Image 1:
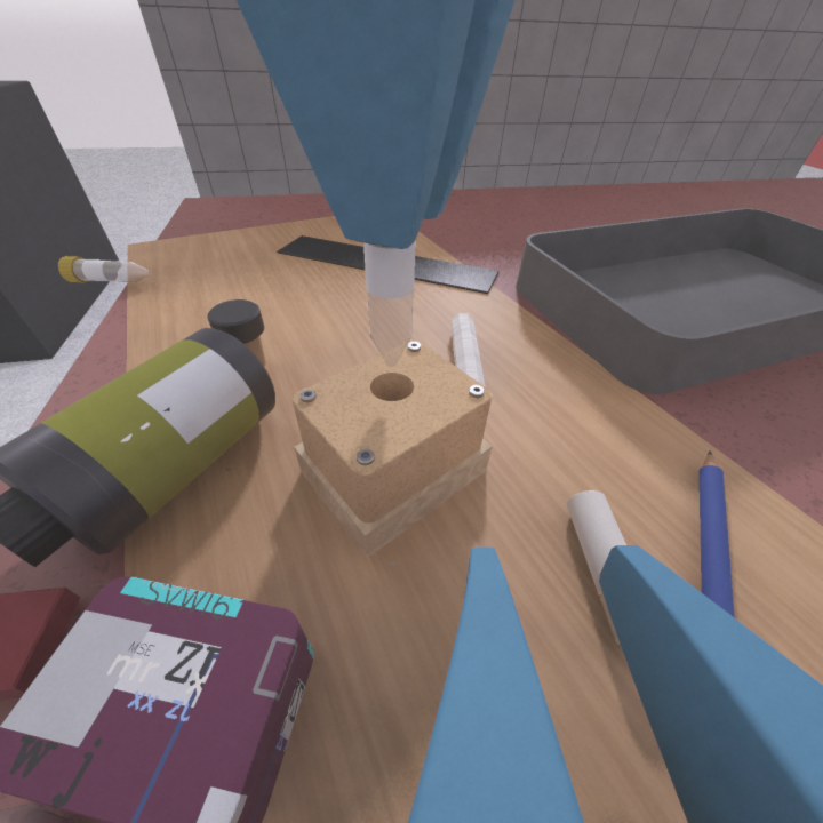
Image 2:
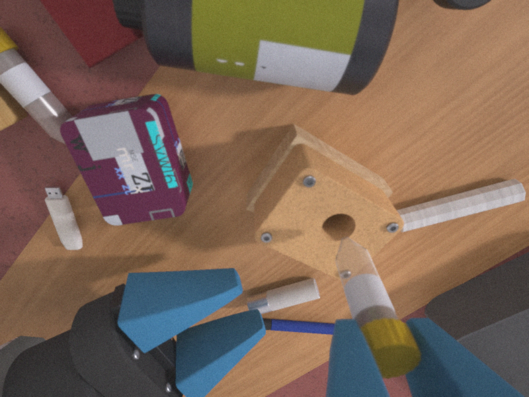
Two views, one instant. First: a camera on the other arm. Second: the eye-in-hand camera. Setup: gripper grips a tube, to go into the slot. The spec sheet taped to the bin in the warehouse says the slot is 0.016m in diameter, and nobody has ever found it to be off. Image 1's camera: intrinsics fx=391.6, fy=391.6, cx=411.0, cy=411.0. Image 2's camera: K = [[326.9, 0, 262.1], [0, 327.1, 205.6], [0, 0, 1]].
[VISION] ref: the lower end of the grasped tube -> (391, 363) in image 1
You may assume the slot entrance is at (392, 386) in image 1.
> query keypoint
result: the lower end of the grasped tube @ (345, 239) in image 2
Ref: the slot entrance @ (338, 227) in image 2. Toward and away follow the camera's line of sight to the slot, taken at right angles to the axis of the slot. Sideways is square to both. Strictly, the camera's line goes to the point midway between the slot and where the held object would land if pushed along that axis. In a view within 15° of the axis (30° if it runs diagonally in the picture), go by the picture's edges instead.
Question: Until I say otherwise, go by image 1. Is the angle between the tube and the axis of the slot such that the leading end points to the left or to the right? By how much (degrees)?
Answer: 0°

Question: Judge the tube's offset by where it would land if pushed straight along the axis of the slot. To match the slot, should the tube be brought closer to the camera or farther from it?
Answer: Closer

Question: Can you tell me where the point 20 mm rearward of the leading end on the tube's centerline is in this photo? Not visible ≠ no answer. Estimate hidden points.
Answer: (390, 312)

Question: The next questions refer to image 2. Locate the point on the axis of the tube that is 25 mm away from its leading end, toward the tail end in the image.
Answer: (360, 280)

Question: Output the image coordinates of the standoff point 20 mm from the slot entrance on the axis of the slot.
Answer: (349, 256)

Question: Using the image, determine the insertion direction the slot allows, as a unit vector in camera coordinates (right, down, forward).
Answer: [-0.03, -0.54, 0.84]

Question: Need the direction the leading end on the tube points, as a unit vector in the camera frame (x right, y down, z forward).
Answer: [-0.02, -0.54, 0.84]

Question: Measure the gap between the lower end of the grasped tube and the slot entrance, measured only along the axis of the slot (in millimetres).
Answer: 10

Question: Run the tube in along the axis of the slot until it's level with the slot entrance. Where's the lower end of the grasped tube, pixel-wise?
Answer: (340, 226)

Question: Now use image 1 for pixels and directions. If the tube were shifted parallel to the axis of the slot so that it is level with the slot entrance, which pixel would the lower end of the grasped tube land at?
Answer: (391, 384)
